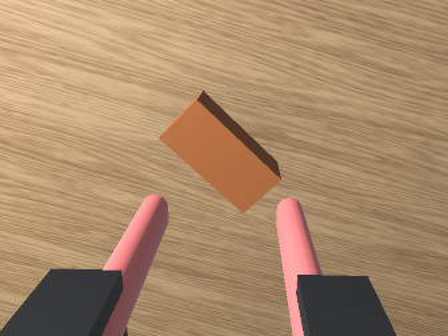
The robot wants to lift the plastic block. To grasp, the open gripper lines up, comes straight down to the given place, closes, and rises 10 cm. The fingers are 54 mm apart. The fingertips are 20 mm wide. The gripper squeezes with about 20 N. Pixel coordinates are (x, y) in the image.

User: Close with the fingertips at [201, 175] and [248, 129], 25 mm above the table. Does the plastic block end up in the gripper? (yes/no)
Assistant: yes
